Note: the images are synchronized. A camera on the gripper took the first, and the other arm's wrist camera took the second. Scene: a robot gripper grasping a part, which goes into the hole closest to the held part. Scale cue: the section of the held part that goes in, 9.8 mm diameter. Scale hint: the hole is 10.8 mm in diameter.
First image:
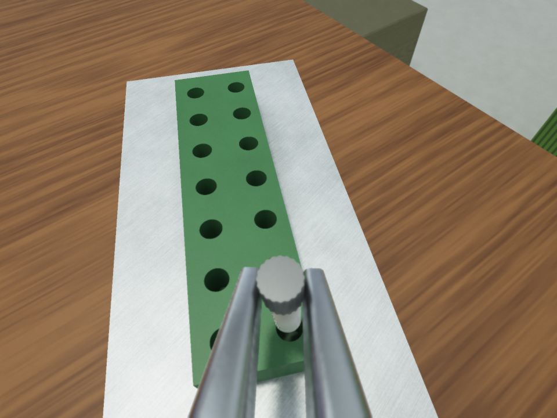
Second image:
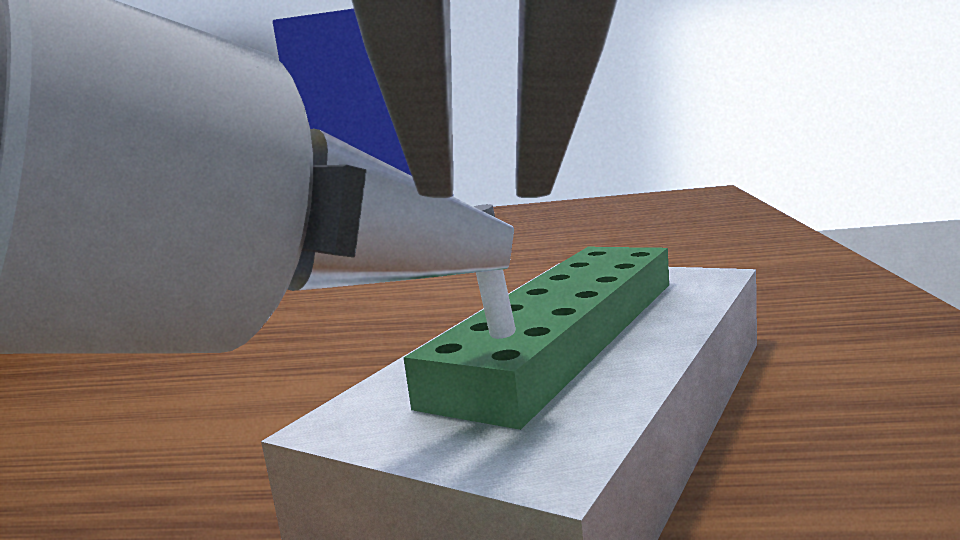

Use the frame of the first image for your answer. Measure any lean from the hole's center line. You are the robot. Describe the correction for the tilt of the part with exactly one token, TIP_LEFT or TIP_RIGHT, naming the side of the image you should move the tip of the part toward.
TIP_LEFT
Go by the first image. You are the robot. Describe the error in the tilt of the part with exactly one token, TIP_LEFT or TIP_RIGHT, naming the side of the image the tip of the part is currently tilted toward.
TIP_RIGHT
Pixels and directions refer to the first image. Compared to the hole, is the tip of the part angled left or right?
Right.
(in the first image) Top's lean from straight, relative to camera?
6° toward the camera.
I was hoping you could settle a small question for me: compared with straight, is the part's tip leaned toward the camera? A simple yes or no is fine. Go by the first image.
No
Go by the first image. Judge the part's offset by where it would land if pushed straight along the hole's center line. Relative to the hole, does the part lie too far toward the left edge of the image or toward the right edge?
It lies too far toward the left edge.
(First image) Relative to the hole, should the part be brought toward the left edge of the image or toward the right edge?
It should be brought toward the right edge.
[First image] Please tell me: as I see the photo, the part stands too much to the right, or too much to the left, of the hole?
Too much to the left
